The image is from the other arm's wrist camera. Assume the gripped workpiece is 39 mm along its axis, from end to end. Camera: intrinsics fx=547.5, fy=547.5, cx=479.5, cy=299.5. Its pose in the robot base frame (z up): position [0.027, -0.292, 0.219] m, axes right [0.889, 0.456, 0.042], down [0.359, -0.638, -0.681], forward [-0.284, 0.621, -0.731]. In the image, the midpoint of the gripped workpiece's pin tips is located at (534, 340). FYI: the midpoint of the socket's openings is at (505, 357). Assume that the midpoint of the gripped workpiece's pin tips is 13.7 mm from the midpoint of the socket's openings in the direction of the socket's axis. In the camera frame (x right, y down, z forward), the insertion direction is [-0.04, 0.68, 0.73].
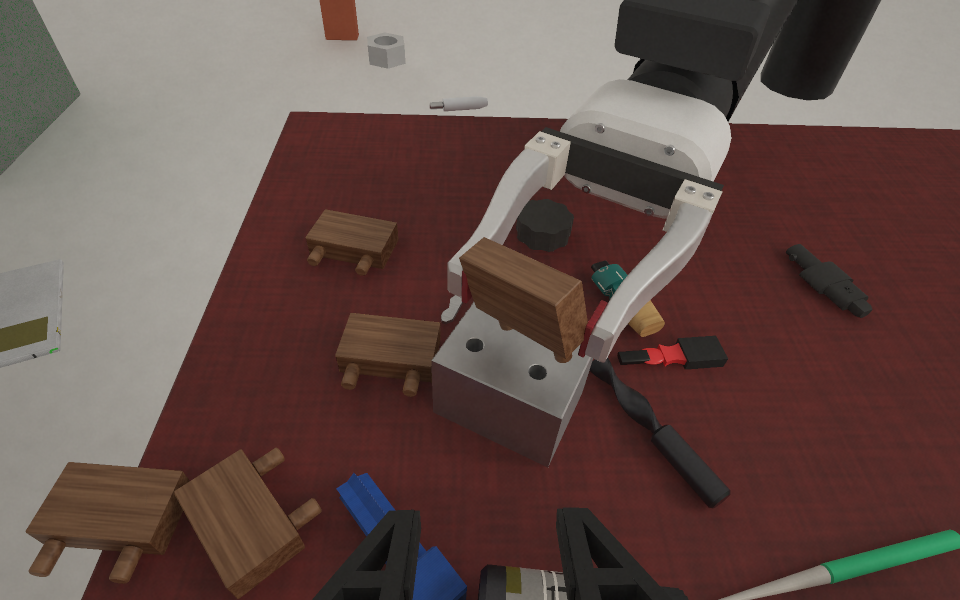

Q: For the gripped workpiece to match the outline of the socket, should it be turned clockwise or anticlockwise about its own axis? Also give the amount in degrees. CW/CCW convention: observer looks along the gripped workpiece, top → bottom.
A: Anticlockwise, 18°
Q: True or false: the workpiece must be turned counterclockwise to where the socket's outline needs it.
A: True
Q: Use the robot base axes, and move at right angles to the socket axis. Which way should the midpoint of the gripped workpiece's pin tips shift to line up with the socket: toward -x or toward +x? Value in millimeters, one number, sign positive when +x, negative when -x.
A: -9.9
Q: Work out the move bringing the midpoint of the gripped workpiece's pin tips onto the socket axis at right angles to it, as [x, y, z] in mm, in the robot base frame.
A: [-9.9, -3.2, 0.0]
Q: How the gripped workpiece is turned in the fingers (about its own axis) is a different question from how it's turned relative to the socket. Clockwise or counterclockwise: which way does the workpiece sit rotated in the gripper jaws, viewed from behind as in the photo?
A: Clockwise
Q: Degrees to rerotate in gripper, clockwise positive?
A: -14°
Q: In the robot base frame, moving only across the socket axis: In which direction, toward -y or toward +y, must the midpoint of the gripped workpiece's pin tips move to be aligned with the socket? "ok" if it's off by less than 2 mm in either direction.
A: -y
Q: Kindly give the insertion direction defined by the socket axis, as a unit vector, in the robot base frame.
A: [0.00, 0.00, -1.00]
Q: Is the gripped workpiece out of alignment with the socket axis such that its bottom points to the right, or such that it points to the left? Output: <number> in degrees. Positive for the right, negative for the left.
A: 16
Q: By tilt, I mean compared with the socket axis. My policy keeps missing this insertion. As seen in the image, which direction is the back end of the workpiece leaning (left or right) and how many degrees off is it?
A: Left, 16 degrees
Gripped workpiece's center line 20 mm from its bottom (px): (525, 305)
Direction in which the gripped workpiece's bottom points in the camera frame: [0.23, 0.69, 0.69]
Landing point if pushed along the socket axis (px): (531, 361)
